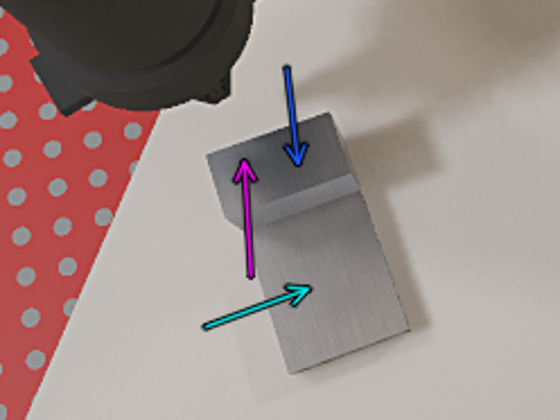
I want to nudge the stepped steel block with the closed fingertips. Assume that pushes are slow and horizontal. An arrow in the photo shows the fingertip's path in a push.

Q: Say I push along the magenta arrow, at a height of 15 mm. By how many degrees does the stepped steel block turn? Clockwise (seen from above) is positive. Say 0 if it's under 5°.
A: 42
